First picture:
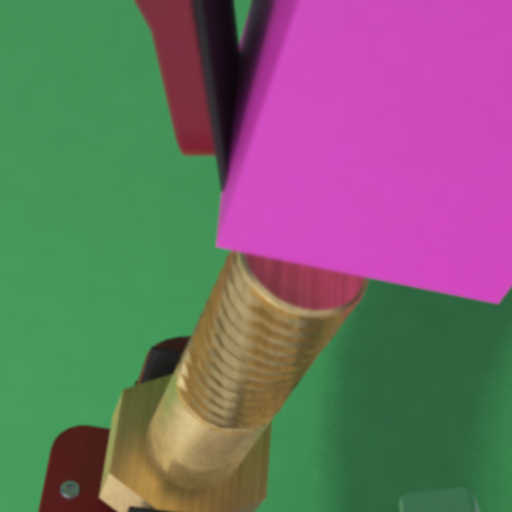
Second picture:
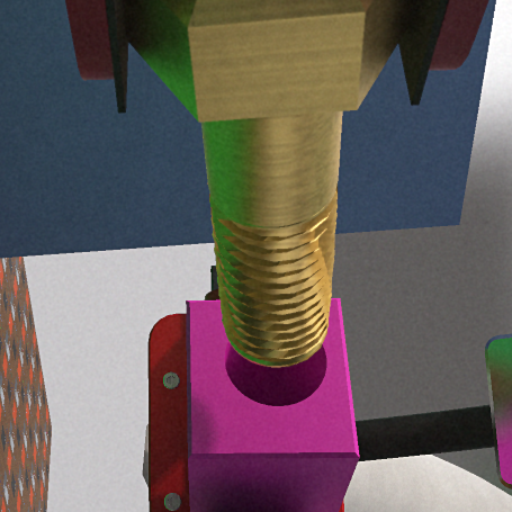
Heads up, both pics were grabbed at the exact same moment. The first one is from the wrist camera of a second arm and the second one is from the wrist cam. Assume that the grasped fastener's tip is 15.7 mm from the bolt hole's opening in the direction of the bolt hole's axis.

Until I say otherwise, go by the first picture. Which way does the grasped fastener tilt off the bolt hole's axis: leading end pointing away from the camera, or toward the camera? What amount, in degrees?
Toward, 3.3°
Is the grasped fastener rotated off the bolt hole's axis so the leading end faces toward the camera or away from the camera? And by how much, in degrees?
Toward, 3.3°
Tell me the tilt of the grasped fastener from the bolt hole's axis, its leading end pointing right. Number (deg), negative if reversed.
3.6
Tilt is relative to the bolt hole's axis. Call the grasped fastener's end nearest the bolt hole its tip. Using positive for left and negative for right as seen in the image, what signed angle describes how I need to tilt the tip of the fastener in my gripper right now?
3.6°
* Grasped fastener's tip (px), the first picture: (306, 254)
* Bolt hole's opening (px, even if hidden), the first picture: (336, 185)
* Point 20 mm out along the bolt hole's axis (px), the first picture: (294, 277)
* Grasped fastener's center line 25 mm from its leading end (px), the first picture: (257, 337)
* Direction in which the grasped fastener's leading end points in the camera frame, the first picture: [0.35, -0.48, -0.80]
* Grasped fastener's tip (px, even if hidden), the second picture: (275, 323)
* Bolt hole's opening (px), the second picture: (275, 359)
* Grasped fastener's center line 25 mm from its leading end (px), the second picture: (273, 244)
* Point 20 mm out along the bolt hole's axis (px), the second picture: (282, 309)
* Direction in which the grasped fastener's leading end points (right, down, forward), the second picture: [0.12, 0.58, 0.81]
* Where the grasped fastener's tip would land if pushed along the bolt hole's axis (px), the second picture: (270, 361)
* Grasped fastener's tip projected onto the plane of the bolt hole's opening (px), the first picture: (340, 180)
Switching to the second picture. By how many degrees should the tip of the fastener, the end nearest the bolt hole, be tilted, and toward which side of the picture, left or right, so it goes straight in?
4.6° to the left
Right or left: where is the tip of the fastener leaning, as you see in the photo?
right
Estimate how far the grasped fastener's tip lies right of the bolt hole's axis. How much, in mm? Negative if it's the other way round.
-1
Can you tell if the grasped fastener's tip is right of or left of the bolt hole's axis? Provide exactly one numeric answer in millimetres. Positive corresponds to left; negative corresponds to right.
1
